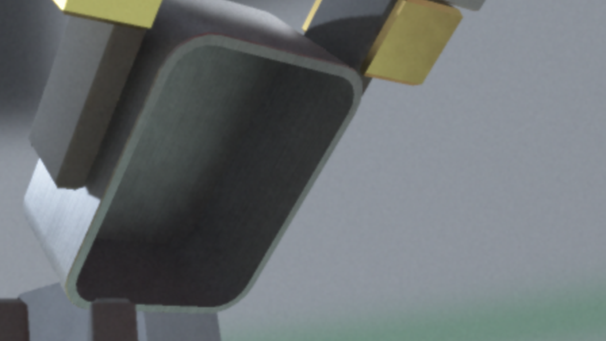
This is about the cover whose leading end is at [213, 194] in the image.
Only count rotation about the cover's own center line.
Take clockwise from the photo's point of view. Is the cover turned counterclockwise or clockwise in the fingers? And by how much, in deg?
Clockwise, 2°
